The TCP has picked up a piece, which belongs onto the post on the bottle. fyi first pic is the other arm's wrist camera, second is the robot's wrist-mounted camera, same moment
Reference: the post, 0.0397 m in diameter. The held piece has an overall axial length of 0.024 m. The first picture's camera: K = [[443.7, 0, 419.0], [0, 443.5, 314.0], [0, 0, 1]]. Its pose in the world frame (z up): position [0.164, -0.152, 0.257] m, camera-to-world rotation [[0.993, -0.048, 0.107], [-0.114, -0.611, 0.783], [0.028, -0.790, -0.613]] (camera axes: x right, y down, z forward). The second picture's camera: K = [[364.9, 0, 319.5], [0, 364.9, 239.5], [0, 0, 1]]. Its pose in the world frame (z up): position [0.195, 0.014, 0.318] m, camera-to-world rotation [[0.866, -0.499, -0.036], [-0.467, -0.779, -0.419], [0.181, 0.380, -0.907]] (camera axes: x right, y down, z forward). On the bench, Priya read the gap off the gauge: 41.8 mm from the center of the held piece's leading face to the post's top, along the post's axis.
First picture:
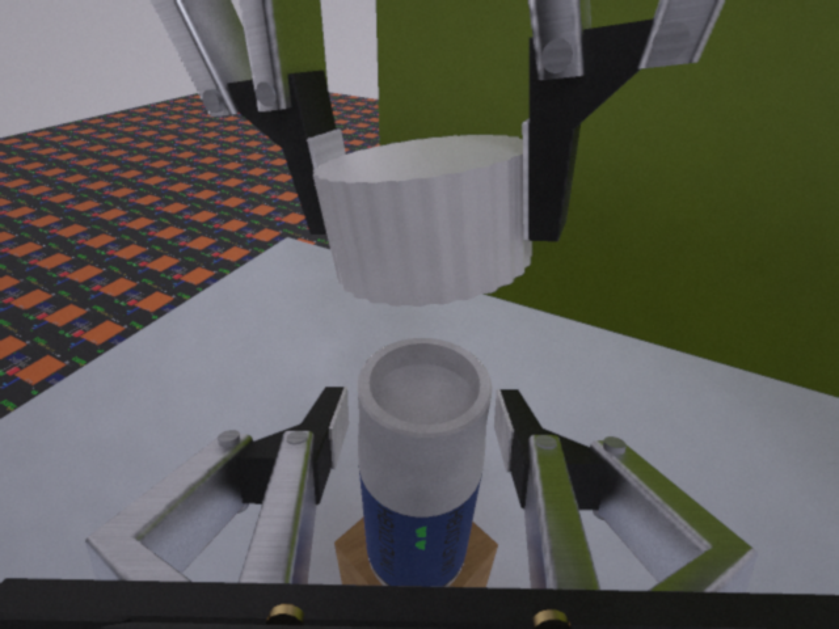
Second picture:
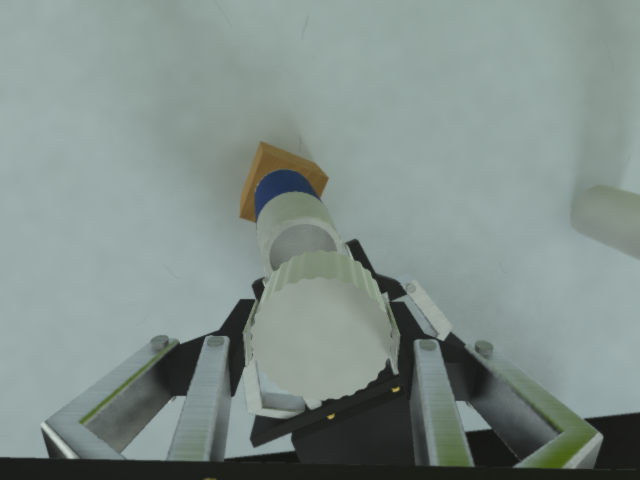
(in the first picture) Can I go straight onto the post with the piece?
No. Swing the piece's tail end 9 degrees right and 8 degrees toward the camera, pivoting on its leading end. Move the piece 1.7 mm away from the camera. Then slide it straight on.
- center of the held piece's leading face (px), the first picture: x=432, y=260
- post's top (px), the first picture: x=424, y=380
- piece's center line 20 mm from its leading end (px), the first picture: x=422, y=172
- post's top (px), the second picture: x=303, y=256
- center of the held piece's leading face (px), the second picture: x=321, y=306
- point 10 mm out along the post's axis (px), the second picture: x=306, y=265
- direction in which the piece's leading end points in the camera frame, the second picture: [0.01, -0.31, 0.95]
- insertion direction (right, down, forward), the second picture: [-0.18, -0.38, 0.91]
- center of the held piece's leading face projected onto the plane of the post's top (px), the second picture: x=305, y=258
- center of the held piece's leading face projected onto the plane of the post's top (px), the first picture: x=426, y=384
